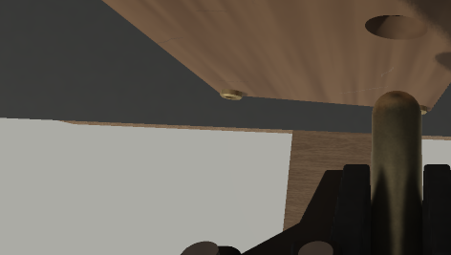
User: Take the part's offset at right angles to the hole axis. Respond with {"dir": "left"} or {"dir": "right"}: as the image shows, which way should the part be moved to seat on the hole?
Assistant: {"dir": "left"}

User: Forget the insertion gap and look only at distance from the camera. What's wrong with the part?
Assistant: Too far from the camera.

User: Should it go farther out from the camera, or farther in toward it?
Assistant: Farther in toward the camera, 3.3 mm.

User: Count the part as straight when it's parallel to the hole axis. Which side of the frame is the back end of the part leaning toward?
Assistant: Right

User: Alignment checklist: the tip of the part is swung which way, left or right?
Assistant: left
